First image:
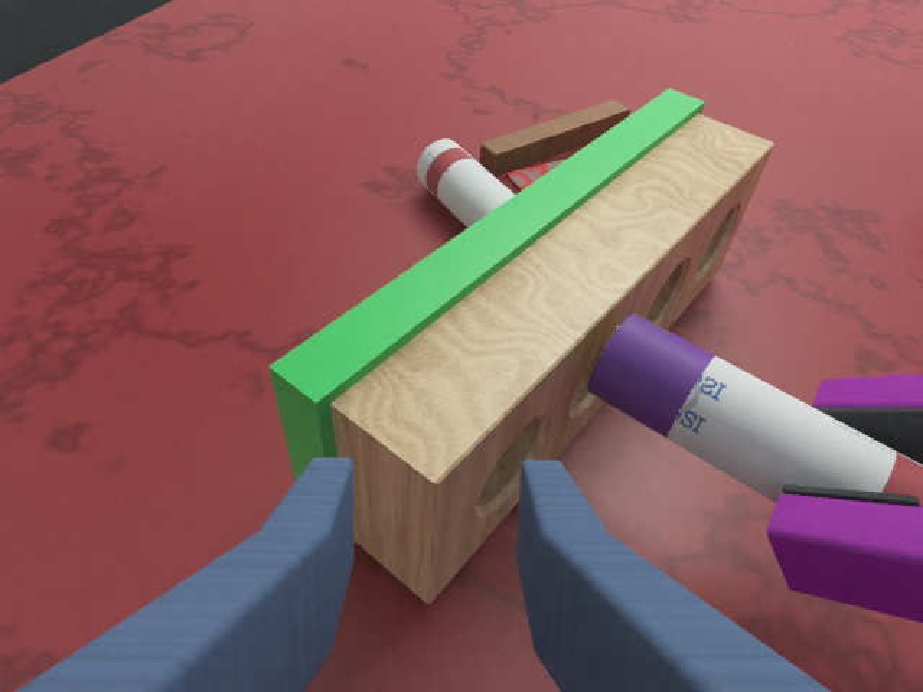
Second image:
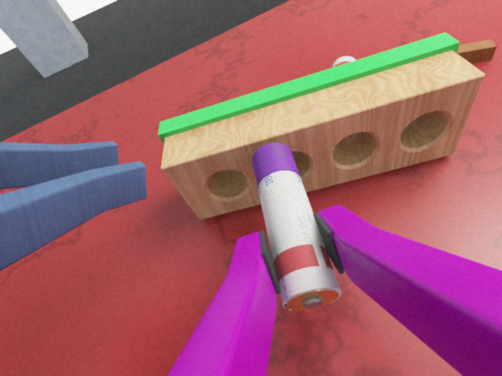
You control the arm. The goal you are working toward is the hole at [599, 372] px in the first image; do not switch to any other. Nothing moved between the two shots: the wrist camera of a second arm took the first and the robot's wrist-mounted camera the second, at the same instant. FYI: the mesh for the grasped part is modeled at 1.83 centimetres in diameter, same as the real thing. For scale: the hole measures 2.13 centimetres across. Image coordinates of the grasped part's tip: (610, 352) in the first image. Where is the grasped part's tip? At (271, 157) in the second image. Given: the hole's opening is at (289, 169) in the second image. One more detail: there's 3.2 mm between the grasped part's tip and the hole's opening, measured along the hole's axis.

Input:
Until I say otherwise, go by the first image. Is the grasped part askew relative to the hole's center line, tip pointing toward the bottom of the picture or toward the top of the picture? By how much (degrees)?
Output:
Down, 1°

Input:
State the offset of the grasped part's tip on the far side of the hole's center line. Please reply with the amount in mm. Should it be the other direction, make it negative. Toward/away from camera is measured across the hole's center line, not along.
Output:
-15.2

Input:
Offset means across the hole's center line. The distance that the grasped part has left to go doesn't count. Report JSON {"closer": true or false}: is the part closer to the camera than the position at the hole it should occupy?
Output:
{"closer": true}

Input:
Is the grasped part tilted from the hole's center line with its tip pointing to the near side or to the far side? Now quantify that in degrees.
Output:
Near side, 2°

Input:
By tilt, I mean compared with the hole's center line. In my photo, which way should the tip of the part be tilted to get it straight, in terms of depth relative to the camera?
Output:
Away from the camera

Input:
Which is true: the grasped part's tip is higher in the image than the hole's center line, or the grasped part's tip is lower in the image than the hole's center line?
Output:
Higher

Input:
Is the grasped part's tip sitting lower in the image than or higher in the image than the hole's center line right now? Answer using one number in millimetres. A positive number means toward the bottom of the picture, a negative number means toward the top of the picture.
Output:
-4.9

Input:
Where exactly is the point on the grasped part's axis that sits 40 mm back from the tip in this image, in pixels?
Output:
(805, 461)

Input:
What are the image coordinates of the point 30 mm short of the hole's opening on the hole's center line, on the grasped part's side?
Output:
(723, 446)

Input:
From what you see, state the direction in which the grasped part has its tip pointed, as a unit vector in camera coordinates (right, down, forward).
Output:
[-0.79, -0.48, 0.37]

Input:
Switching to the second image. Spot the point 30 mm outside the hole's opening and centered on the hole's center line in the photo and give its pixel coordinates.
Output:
(303, 218)

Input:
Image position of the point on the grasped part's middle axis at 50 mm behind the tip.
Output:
(299, 256)

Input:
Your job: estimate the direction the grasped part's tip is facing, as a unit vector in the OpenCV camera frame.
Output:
[-0.14, -0.75, 0.65]

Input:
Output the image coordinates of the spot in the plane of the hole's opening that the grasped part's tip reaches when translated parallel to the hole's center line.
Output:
(270, 152)

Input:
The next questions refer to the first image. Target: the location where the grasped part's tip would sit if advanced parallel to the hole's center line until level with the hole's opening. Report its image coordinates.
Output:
(597, 344)

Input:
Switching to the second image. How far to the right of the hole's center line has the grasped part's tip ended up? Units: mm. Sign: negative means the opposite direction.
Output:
-6.8

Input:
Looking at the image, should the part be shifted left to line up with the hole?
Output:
No
